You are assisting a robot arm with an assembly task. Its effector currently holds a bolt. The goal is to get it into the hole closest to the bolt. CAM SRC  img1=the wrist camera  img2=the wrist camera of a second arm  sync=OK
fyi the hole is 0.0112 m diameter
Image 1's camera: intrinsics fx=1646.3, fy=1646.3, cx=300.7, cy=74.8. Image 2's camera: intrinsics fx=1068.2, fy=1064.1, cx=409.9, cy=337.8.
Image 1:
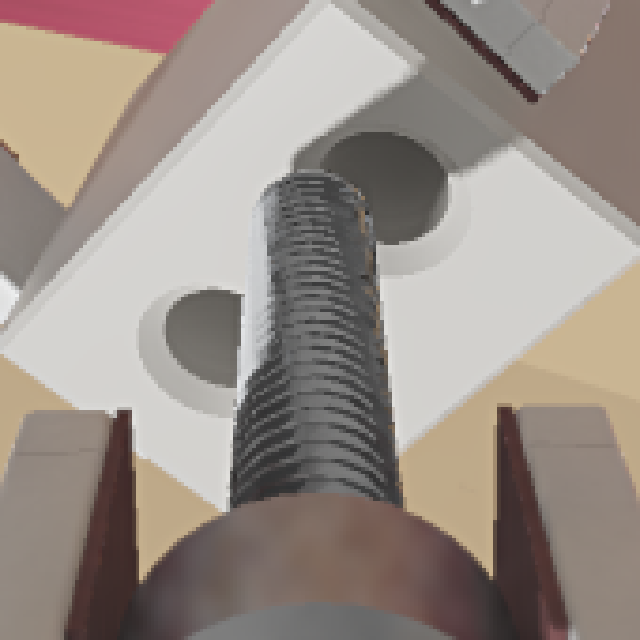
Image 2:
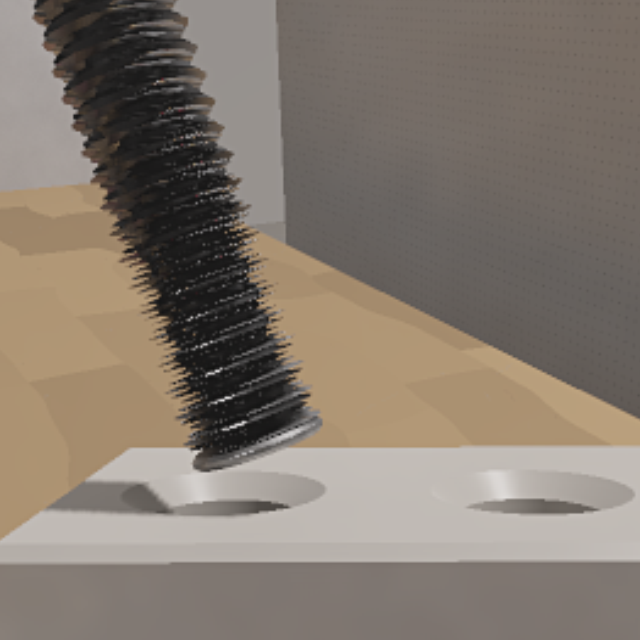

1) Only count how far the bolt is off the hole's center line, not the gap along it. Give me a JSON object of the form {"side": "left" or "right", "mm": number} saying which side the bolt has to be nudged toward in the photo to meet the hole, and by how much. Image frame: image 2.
{"side": "left", "mm": 2.6}
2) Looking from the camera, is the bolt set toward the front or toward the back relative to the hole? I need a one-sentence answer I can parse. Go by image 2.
It is set toward the front.
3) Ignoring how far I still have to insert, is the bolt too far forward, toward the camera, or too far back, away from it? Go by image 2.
It's too far forward.
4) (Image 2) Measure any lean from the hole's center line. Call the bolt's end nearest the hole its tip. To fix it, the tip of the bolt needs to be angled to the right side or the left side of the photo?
It needs to be angled to the left side.
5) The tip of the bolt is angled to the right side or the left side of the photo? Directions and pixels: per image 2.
It is angled to the right side.
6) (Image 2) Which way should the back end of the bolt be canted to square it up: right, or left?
It should be canted right.
